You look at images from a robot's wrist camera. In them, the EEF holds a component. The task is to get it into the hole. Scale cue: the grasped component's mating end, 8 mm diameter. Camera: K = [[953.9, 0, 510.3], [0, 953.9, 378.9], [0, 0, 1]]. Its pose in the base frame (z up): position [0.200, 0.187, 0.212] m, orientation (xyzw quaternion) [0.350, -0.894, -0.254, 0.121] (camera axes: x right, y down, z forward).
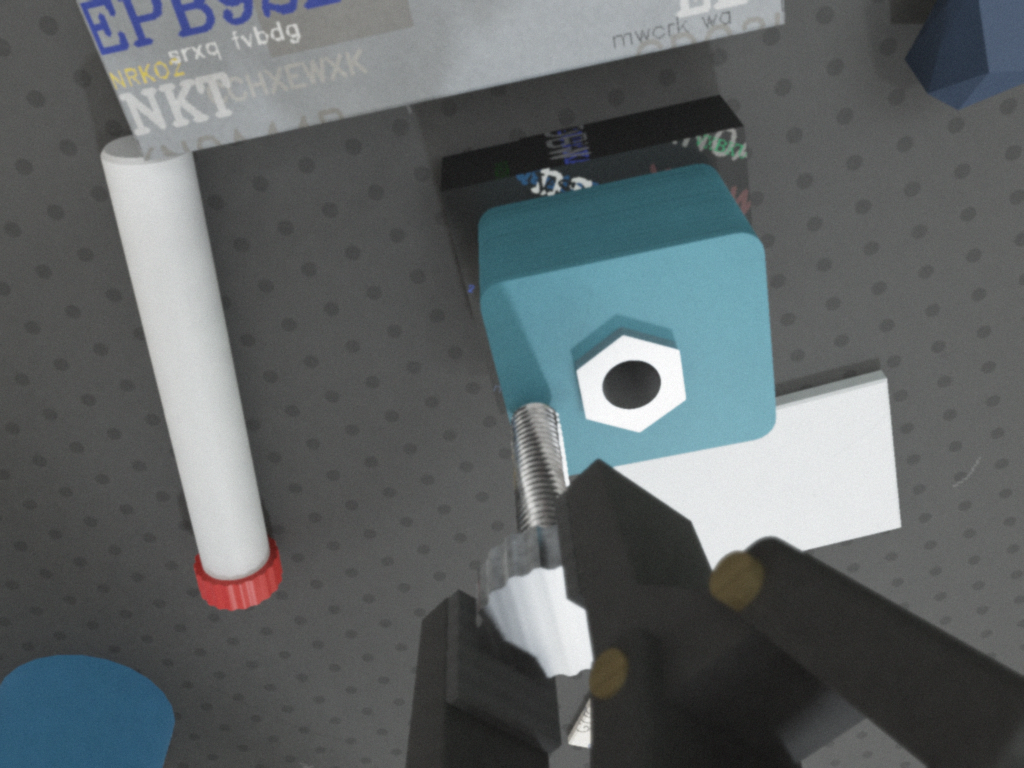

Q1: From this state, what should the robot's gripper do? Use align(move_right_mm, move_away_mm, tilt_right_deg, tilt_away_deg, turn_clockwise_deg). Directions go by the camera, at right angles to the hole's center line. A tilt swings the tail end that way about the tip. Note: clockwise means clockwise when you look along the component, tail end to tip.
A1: align(16.1, -3.5, 0, 0, 0)

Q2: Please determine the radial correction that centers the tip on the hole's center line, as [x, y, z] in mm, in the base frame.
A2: [-6.6, -15.1, 0.0]

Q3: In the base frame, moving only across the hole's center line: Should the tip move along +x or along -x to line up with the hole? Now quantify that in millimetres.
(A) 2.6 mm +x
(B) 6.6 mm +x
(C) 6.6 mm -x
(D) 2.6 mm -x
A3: C

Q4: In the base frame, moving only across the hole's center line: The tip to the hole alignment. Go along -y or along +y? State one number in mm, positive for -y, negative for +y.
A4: 15.1

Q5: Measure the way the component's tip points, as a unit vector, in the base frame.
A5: [0.00, 0.00, -1.00]
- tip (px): x=534, y=421
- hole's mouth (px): x=631, y=385
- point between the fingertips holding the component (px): x=552, y=573
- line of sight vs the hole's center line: 34°
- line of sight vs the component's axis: 35°
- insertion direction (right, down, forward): [-0.04, -0.54, 0.84]
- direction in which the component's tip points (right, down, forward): [-0.04, -0.54, 0.84]
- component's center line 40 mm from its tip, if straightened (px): x=553, y=607
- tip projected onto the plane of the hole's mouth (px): x=534, y=421
